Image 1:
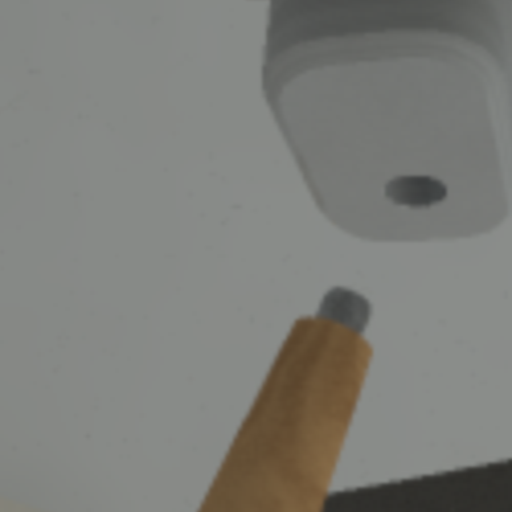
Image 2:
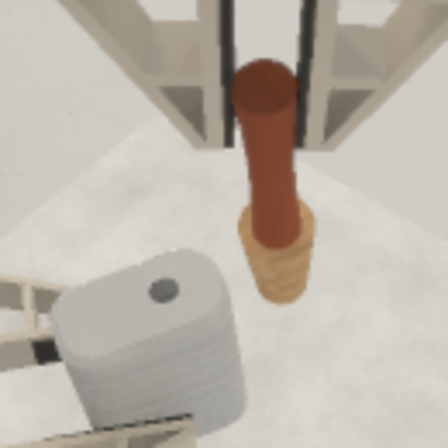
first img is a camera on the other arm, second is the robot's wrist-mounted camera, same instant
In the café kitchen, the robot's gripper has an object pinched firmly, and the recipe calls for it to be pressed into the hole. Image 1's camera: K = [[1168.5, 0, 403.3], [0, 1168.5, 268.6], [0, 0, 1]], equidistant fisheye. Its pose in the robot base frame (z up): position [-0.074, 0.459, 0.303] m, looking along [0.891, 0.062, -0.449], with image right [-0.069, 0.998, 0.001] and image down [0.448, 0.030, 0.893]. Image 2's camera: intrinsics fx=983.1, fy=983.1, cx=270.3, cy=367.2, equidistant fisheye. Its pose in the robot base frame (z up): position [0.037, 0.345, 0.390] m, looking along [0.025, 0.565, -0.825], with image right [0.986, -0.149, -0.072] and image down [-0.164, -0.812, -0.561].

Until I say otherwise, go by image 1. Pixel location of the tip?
[349, 299]
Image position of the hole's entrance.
[415, 191]
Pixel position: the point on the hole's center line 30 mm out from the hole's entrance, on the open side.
[410, 491]
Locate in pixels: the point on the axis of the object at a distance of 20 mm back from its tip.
[284, 455]
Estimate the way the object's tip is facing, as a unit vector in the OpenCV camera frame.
[0.33, -0.82, 0.46]
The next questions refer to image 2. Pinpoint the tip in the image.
[282, 289]
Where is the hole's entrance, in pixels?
[163, 290]
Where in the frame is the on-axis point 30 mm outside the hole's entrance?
[137, 182]
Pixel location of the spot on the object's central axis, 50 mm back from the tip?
[271, 172]
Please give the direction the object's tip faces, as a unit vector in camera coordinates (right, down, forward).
[0.04, 0.25, 0.97]
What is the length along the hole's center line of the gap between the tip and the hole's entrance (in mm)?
1 mm
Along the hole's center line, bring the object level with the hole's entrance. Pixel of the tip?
[282, 294]
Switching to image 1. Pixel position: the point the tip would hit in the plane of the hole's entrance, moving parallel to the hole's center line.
[350, 288]
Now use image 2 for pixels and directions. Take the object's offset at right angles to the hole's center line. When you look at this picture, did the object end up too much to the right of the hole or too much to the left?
right
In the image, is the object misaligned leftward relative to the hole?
No
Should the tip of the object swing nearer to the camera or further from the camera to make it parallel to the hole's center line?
Nearer
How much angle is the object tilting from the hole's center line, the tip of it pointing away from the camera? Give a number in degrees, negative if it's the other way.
+18.5
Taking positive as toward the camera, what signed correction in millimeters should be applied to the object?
-6 mm
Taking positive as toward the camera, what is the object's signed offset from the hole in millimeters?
+6 mm
